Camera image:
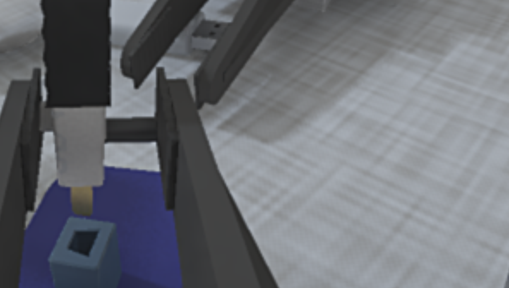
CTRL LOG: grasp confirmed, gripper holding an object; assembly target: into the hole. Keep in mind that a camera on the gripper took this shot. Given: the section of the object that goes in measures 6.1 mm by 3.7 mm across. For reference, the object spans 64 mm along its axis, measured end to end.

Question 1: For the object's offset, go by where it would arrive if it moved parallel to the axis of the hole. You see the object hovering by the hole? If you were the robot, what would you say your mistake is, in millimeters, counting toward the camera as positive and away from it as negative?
-2.2 mm
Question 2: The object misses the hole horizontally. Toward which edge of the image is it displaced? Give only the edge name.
right
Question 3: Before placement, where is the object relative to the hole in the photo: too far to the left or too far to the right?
It's too far to the right.
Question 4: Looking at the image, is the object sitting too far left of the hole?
No
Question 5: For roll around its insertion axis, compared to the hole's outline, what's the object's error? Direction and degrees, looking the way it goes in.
Counterclockwise 17°
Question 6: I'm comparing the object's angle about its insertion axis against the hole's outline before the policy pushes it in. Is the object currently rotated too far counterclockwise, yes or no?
Yes.
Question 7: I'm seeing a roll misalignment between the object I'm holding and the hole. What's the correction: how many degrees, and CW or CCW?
17° CW
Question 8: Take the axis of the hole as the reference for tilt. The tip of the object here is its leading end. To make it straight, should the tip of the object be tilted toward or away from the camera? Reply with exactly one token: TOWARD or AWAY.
AWAY
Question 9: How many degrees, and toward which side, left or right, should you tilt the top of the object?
6 degrees, left
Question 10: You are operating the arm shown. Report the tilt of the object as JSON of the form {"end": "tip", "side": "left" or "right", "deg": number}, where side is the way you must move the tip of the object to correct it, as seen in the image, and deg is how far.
{"end": "tip", "side": "right", "deg": 6}
